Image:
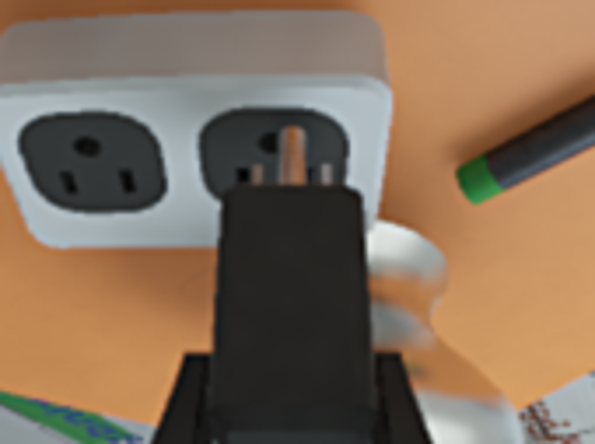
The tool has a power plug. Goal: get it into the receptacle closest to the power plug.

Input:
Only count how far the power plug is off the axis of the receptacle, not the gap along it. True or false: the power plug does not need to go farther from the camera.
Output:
False
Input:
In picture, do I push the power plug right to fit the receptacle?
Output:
No
